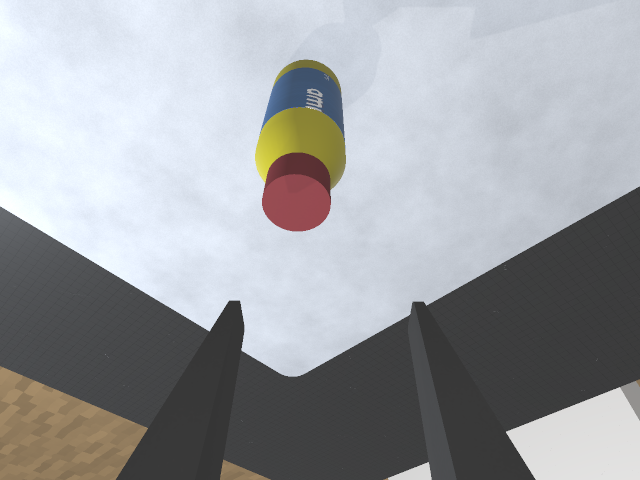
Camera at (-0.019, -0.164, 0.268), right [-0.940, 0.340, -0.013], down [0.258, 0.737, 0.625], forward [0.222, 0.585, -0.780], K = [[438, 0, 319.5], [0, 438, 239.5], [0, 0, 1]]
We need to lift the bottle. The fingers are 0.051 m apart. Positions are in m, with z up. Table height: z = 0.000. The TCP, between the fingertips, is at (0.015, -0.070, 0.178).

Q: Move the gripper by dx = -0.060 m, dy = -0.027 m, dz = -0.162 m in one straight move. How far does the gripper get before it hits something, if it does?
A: About 0.063 m
